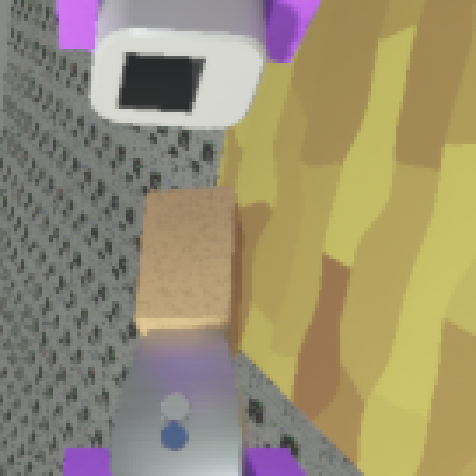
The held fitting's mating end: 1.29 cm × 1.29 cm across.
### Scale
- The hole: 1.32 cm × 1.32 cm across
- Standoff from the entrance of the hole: 26 mm
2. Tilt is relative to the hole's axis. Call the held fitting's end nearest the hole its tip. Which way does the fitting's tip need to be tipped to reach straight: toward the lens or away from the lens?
Away from the lens, by 2°.
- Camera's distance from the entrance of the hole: 16.4 cm
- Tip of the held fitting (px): (195, 211)
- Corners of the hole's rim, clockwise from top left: (125, 52), (206, 57), (192, 113), (116, 108)
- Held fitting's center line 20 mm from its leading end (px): (188, 326)
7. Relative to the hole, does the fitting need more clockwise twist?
Yes.
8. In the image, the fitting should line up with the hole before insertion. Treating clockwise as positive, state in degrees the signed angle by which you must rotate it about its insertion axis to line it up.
+18°
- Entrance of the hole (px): (159, 84)
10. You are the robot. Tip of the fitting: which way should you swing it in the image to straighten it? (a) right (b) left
b
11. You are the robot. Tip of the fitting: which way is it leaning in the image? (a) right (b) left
a
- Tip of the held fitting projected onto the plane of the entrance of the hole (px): (194, 85)
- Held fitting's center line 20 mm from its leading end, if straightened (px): (196, 324)
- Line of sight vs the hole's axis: 46 deg
